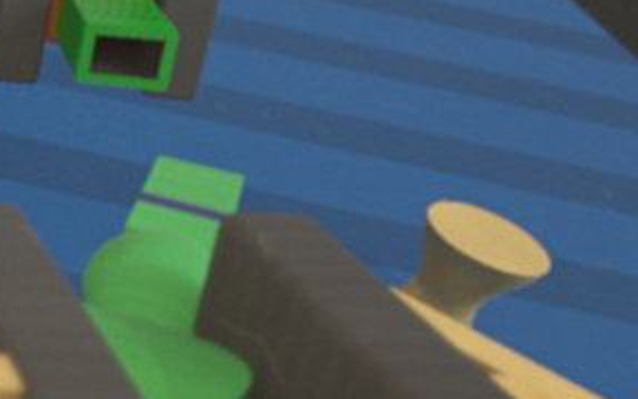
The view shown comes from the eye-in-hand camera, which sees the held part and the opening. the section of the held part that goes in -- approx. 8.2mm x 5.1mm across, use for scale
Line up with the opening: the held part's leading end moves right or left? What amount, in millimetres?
2 mm left
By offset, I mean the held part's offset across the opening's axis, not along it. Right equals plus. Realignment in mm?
-2 mm
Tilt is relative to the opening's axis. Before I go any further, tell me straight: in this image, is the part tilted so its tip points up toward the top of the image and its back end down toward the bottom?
No
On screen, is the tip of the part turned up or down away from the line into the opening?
down
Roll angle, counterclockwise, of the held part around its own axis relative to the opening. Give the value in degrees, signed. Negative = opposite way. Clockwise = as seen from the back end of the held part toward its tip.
0
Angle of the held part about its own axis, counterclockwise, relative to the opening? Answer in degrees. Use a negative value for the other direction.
0
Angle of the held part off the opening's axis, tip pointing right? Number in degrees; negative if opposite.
22
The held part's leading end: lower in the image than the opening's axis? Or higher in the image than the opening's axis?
lower
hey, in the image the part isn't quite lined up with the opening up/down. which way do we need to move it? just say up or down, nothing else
up
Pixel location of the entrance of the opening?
(126, 57)
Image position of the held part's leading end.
(196, 186)
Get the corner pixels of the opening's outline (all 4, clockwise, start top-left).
(95, 33), (166, 40), (157, 80), (87, 73)
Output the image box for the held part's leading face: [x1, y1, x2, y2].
[152, 156, 241, 216]
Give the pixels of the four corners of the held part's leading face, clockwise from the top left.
(161, 156), (241, 175), (231, 216), (152, 196)
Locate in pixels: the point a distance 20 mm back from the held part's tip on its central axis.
(167, 262)
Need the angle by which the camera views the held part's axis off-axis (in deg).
22
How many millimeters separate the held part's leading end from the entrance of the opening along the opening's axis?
29 mm
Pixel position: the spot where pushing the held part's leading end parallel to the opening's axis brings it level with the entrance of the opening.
(135, 88)
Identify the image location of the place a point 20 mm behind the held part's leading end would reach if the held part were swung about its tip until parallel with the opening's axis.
(257, 284)
